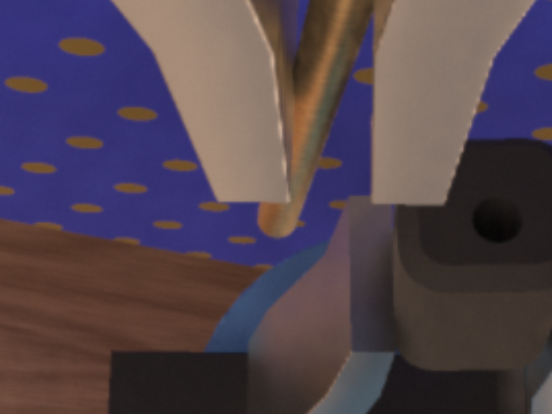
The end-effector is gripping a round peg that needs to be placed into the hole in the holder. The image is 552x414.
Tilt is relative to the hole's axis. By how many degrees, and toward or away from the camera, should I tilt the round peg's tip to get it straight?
9.4 degrees, toward the camera.
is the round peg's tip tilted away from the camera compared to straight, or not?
yes
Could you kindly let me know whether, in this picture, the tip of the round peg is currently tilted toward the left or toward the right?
The tip is tilted toward the left.
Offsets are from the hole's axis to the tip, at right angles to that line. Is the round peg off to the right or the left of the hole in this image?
The left
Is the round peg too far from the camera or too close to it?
Too close to the camera, by 2.4 mm.
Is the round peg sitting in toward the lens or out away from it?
in
